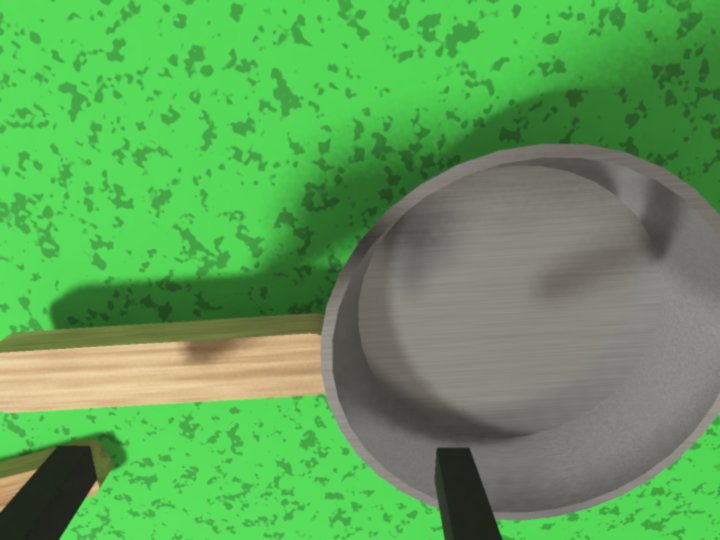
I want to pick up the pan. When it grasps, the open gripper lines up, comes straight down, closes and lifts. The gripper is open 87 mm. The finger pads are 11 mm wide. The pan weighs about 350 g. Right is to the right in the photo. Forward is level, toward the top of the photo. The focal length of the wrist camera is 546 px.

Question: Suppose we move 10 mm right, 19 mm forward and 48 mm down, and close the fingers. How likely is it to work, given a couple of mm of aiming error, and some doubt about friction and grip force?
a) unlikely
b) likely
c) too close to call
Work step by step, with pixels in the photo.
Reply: Open fingertips: (183, 312) and (451, 313)
Their height above the table: 17 mm
Way in: a finger hits the pan at (172, 346).
Answer: a
